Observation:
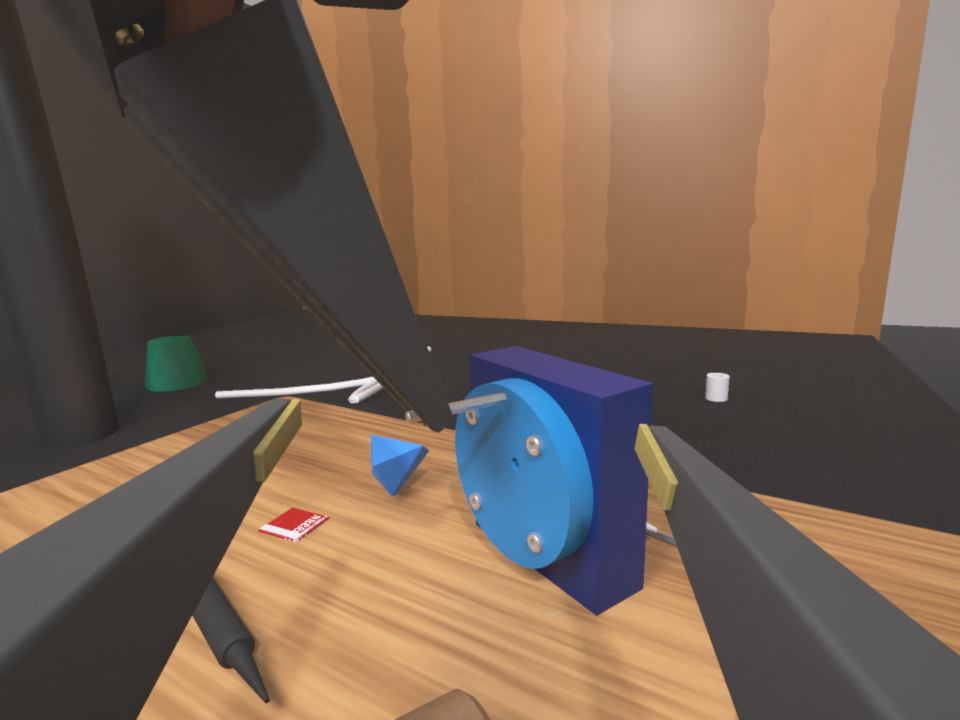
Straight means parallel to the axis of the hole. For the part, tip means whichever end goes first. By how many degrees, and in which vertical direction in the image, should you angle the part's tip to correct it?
3° up

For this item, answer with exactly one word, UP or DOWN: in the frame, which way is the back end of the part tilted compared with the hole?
UP

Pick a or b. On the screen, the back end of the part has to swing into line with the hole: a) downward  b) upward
a

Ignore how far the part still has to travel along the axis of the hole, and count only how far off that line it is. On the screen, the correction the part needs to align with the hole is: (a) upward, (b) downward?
(b) downward

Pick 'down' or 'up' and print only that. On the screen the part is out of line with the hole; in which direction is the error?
up

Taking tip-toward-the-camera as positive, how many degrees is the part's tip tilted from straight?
5 degrees

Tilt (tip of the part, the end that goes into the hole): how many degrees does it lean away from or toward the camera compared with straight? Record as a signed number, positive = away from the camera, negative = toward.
-5°

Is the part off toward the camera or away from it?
toward

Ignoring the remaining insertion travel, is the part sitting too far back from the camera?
No.
